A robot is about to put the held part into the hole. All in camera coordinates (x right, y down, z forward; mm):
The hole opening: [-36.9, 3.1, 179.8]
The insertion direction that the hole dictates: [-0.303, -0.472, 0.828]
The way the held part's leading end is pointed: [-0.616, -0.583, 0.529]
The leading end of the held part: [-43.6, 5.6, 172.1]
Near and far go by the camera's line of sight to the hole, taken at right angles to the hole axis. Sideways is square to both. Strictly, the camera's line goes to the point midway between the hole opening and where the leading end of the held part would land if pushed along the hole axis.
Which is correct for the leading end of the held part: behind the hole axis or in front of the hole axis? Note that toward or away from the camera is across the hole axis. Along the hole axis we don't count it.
In front
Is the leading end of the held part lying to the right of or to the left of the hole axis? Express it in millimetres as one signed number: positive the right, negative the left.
-9
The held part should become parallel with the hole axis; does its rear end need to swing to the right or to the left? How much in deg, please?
20 degrees left
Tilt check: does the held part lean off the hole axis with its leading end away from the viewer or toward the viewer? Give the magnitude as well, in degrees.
17 degrees toward
